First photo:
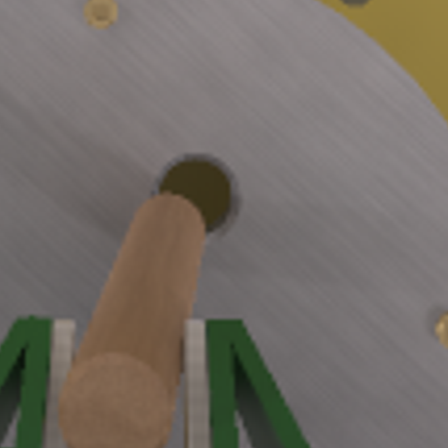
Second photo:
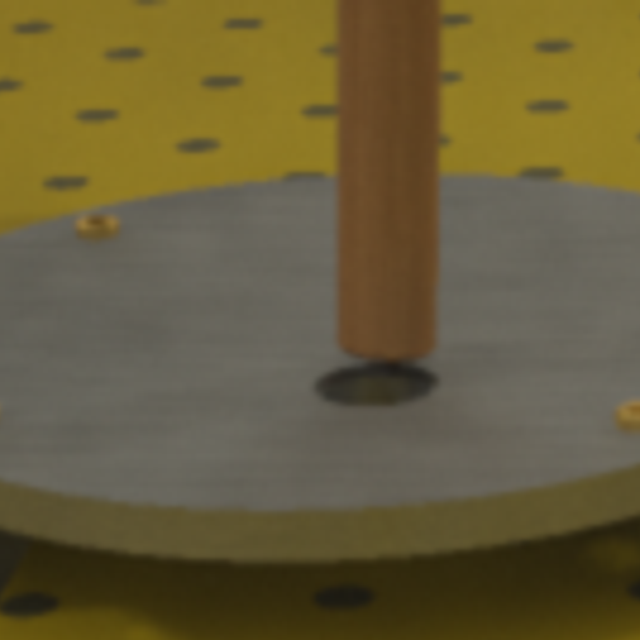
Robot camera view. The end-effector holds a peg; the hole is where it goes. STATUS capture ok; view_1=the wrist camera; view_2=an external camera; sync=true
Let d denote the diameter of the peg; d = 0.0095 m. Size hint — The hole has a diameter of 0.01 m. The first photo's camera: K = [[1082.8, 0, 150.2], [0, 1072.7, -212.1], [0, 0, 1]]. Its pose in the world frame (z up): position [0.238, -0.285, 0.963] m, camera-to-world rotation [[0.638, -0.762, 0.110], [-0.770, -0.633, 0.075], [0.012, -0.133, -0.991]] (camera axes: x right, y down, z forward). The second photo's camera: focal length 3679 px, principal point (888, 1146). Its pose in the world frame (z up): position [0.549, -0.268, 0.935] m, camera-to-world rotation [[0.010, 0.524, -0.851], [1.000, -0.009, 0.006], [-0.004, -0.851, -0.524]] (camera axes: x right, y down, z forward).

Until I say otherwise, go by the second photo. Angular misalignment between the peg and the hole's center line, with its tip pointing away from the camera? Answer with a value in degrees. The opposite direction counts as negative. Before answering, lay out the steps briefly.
If it were straight, the peg would be seen about 71° from end-on
It's seen about 75° from end-on
Its tail end leans 75 - 71 = 4° farther from the camera, so its tip points closer to the camera
Answer: -4

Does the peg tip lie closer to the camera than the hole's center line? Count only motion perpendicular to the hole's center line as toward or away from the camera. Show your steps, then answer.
The second photo: tip at (386, 350), hole at (376, 384)
The first photo: tip at (168, 229), hole at (195, 198)
Let g be the gap along the axis, d the offset away from the second photo's camera, and s the offset to the right in the second photo
s ≈ 1.2 mm
In the second photo it looks 3.2 mm out along the axis: 0.94 g + 0.34 d = 3.2
In the first photo it looks -4.3 mm across the axis (right is positive): -0.7 d - 0.71 s = -4.3
Solving: g = 1.6 mm, d = 4.9 mm
Answer: No

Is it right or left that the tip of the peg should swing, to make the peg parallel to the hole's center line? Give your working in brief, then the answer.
Tip at (386, 350)
30 mm back along its center line: (389, 26)
If it were straight, that would be at (361, 32)
The difference has a component of 28.8 px right
At about 11.03 px/mm, that's 28.8 / 11.03 = 2.6 mm
Its tail end leans asin(2.6 / 30) = 5° that way, so its tip points left
Answer: Right

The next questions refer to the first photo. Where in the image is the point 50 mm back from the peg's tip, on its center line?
(118, 401)

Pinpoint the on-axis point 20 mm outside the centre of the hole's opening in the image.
(205, 241)

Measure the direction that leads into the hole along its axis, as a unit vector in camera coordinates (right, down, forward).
[-0.01, 0.13, 0.99]

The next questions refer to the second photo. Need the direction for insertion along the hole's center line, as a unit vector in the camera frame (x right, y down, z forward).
[0.00, 0.85, 0.52]

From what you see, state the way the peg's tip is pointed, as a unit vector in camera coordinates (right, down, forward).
[-0.07, 0.89, 0.45]

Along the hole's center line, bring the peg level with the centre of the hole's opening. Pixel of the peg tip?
(387, 366)

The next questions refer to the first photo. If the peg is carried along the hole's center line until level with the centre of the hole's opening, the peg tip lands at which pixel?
(168, 226)
